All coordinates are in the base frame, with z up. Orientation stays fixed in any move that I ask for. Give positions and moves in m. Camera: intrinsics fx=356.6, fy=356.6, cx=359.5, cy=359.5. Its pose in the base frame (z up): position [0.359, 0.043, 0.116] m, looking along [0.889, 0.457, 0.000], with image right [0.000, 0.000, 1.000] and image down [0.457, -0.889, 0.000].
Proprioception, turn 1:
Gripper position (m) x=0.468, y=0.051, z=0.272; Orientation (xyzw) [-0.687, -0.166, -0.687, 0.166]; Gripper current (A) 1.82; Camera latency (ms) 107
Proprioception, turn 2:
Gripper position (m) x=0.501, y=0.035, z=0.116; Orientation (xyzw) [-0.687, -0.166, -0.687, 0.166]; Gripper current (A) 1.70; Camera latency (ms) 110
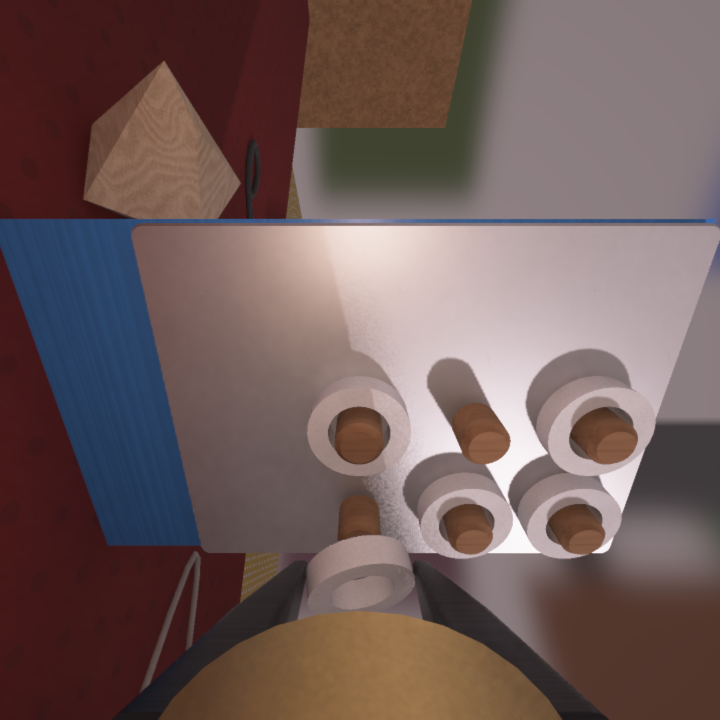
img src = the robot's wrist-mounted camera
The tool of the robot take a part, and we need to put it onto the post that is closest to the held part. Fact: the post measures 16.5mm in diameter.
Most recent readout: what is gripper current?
1.70 A
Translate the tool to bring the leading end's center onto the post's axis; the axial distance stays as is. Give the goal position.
x=0.500, y=0.036, z=0.117
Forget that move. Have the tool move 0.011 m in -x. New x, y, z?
x=0.490, y=0.035, z=0.116
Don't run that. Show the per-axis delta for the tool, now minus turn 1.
x=0.033, y=-0.016, z=-0.156
